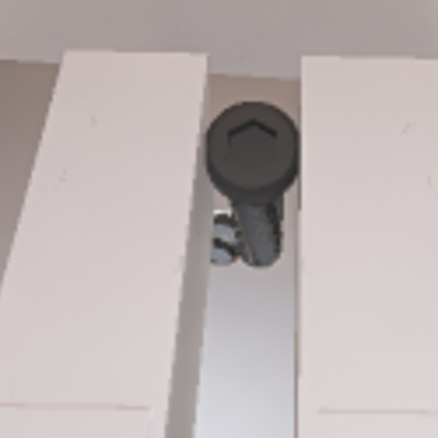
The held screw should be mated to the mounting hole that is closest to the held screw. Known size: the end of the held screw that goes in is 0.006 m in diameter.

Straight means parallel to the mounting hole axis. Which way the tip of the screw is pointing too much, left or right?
It points too much to the right.

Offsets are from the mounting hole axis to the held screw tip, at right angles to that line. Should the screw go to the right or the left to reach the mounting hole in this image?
The left

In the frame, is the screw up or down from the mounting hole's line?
It's down from the line in the frame.

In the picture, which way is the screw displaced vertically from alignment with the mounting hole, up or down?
Down
